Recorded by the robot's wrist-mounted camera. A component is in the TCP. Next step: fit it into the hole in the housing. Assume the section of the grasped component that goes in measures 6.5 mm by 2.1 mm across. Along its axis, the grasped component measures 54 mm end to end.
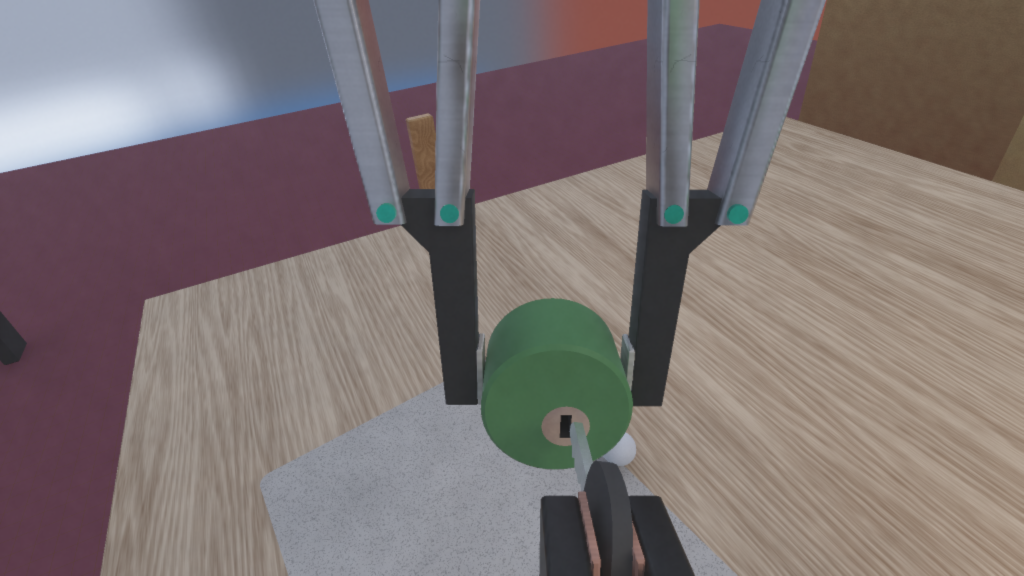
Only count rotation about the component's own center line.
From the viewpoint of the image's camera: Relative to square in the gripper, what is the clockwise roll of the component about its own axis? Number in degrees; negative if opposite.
+7

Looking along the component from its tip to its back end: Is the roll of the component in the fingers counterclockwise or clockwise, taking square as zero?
counterclockwise
